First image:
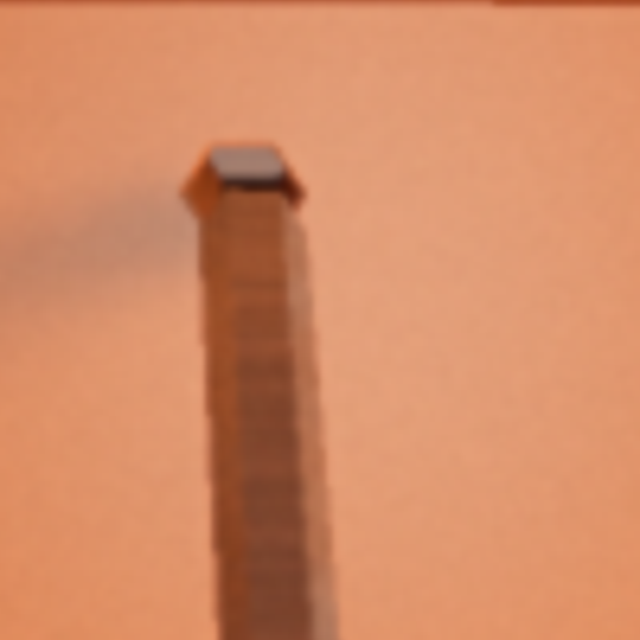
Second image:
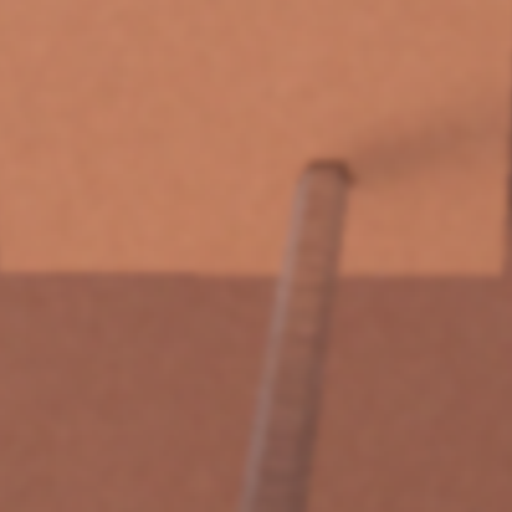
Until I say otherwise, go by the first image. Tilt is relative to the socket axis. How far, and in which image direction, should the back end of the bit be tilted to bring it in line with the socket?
4° to the left
